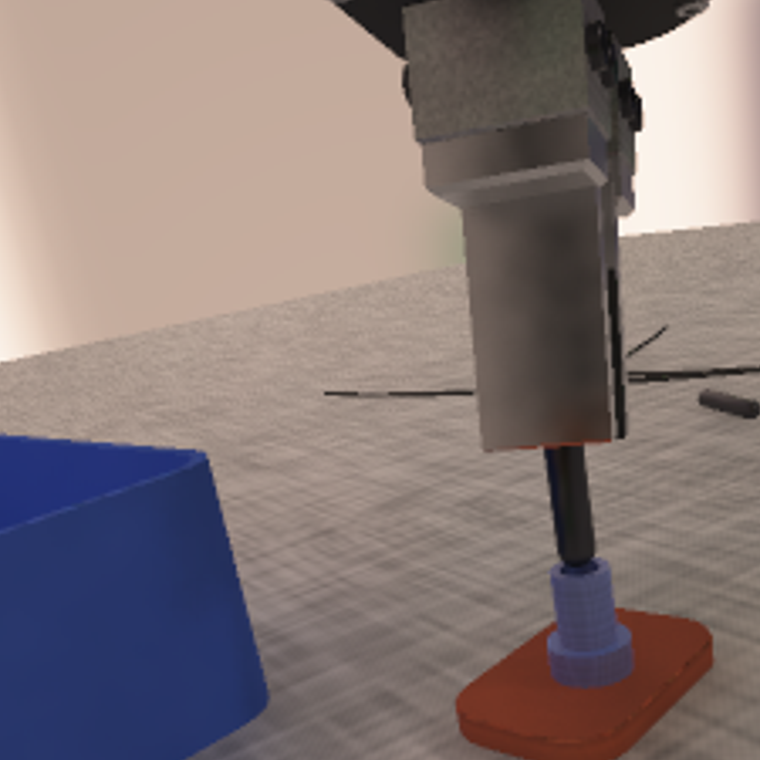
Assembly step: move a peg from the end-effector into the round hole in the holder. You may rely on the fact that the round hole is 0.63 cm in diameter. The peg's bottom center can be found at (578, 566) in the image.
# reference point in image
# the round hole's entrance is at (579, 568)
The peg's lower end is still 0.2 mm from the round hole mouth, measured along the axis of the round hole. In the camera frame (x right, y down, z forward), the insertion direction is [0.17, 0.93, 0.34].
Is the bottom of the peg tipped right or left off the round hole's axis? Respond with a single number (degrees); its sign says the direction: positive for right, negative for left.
0.0
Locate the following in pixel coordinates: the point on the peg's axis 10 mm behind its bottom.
(570, 504)
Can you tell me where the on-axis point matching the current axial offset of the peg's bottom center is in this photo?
(579, 567)
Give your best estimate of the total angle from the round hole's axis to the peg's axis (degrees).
8.1
